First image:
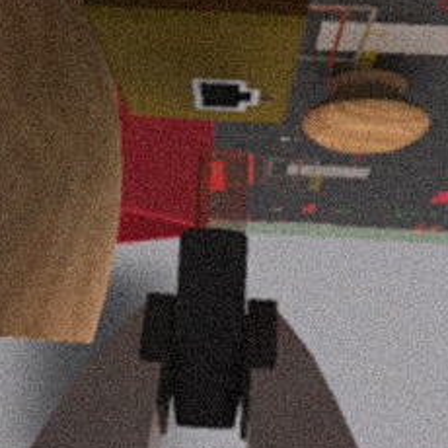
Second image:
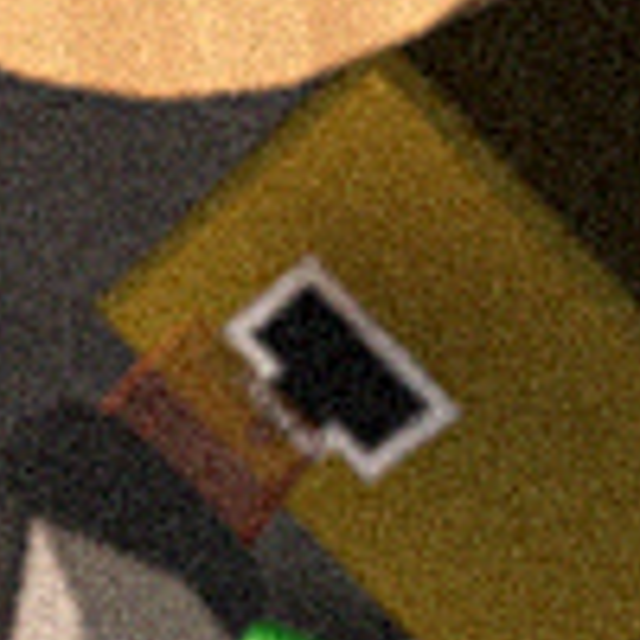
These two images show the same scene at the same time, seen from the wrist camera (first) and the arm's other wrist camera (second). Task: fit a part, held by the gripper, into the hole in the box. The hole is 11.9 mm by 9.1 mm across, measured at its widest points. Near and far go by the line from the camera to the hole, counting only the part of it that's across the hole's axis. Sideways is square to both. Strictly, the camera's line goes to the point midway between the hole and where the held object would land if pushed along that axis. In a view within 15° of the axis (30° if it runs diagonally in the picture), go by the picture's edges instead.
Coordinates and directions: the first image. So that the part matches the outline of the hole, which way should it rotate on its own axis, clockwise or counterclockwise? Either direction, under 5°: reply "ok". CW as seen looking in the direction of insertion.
ok

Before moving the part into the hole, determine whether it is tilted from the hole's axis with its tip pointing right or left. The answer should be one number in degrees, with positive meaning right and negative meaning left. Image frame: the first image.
-1

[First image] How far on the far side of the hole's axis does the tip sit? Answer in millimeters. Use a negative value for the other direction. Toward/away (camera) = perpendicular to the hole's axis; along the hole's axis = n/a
4.2

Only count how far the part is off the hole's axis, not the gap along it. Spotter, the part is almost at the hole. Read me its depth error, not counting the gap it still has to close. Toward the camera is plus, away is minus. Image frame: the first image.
-4.2 mm
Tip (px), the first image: (218, 156)
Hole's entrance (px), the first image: (220, 95)
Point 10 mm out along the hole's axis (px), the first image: (216, 150)
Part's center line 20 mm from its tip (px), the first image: (213, 264)
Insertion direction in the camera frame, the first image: [0.06, -0.99, 0.10]
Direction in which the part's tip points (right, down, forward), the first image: [0.05, -0.99, 0.12]
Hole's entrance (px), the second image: (339, 370)
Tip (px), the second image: (234, 398)
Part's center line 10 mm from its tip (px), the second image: (168, 481)
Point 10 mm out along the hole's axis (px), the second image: (281, 444)
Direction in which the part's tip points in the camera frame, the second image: [0.47, -0.54, 0.70]
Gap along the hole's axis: 9.9 mm
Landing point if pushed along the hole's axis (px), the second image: (294, 327)
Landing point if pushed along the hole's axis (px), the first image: (221, 104)
